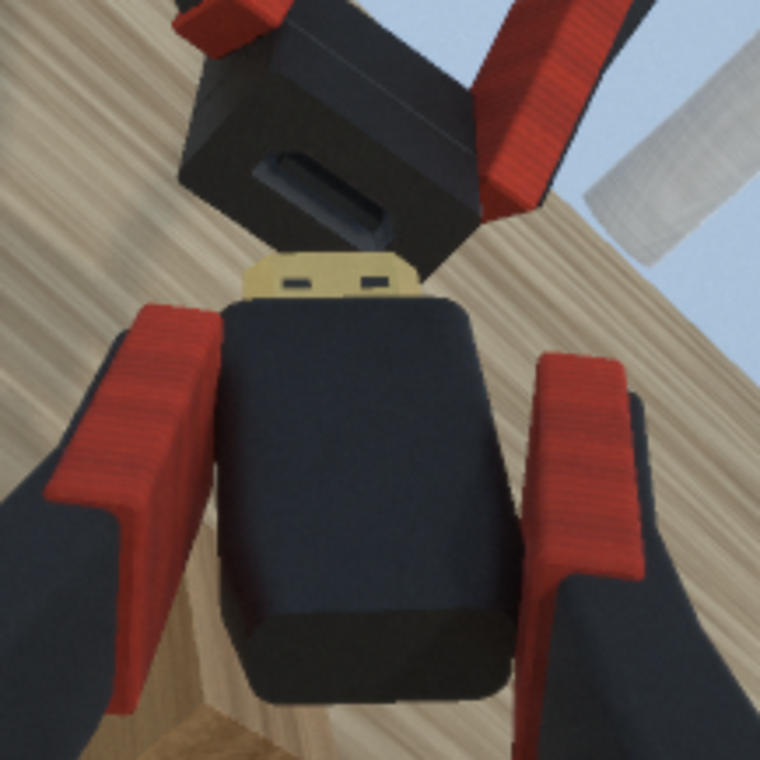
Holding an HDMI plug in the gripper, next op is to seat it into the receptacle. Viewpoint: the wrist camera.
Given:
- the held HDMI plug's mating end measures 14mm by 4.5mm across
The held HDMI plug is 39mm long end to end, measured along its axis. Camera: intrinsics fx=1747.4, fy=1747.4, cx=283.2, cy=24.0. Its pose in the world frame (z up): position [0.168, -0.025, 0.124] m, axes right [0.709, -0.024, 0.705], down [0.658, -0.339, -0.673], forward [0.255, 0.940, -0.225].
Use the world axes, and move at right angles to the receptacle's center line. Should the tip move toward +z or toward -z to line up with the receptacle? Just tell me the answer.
-z
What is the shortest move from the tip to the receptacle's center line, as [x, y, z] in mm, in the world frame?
[1.6, 0.4, -2.6]
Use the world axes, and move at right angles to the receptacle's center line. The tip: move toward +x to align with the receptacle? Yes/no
Yes
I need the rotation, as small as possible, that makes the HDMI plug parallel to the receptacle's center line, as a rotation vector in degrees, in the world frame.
[3, 1, -7]
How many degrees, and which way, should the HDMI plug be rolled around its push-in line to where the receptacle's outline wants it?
35.9° clockwise.
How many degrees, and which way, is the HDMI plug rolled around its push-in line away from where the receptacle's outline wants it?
35.9° counterclockwise.
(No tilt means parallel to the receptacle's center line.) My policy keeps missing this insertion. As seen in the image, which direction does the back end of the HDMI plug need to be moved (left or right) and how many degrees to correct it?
Left, 7.4 degrees
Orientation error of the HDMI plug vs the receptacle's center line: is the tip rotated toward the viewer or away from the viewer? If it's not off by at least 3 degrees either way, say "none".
none
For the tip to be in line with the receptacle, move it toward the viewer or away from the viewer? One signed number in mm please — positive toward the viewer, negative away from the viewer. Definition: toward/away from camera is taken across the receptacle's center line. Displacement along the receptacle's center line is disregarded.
-3.0
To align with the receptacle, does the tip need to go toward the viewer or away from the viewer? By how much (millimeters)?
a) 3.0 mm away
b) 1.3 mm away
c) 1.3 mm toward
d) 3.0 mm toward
a
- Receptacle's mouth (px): [329, 199]
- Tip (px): [330, 273]
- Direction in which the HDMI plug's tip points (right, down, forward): [-0.06, -0.48, 0.87]
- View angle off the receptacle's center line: 31.9 degrees
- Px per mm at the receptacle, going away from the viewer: 9.5
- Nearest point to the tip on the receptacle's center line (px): [320, 303]
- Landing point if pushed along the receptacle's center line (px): [337, 171]
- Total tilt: 7.7 degrees
